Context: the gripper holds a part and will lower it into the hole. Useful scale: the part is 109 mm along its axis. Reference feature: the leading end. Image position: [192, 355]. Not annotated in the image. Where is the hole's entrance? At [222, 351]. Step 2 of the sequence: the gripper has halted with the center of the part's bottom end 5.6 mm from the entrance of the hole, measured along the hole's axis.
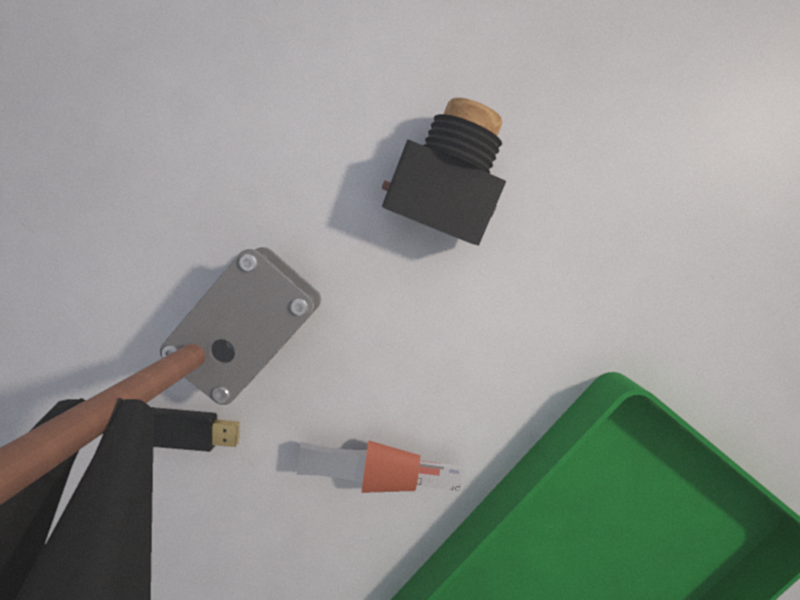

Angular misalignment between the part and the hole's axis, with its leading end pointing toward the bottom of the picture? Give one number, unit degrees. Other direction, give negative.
0.0
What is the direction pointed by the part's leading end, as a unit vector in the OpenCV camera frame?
[0.00, -0.17, 0.99]
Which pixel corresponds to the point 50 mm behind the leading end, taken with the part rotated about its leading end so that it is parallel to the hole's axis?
[109, 407]
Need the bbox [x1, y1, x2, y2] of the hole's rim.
[209, 339, 235, 363]
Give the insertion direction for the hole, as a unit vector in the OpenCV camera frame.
[0.00, -0.17, 0.99]
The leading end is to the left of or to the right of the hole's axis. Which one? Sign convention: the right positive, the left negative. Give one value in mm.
-9.7
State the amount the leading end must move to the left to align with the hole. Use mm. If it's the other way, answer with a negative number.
-9.7
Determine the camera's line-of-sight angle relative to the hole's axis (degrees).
28.2 deg
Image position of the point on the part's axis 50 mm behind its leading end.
[109, 407]
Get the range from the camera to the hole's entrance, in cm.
19.3 cm
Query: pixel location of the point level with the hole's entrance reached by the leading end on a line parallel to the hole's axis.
[199, 351]
